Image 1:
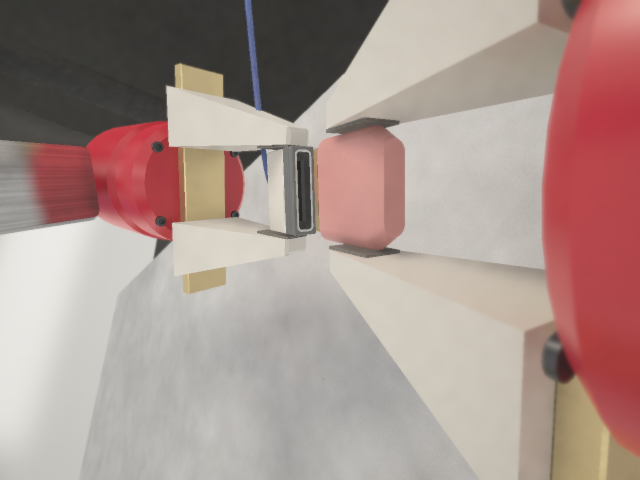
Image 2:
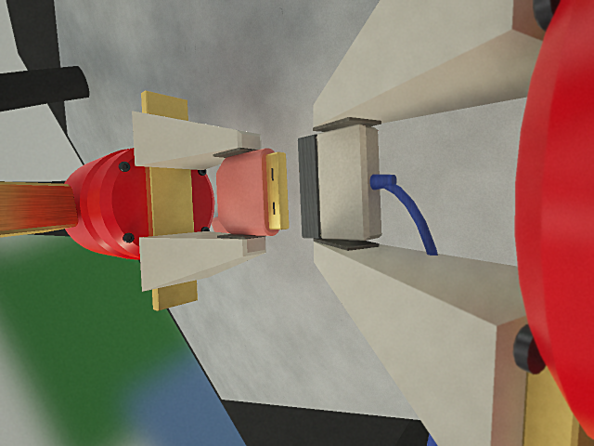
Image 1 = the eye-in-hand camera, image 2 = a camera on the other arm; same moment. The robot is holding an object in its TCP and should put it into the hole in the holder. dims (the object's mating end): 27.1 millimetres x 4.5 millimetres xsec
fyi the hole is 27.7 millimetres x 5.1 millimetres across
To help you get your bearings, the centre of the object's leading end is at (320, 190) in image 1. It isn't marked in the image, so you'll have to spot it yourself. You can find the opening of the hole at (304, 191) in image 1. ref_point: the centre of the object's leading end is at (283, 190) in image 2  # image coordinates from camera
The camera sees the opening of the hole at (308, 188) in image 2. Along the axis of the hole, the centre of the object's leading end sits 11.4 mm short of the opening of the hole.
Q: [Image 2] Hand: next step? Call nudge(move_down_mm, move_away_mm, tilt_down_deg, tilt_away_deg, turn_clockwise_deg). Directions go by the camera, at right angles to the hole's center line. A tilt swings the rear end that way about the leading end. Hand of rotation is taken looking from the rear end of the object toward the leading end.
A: nudge(0.0, 0.0, 0, 0, 0)
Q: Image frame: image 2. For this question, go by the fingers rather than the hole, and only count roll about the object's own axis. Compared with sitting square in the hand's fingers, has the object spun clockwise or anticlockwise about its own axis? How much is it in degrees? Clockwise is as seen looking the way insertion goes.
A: 0°
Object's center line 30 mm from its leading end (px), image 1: (378, 189)
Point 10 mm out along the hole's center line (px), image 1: (318, 190)
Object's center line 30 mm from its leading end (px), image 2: (232, 195)
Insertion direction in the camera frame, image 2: [0.73, -0.01, -0.68]
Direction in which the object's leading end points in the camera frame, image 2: [0.73, -0.01, -0.68]
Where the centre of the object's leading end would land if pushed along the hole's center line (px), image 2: (308, 188)
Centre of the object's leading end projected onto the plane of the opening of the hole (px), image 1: (304, 191)
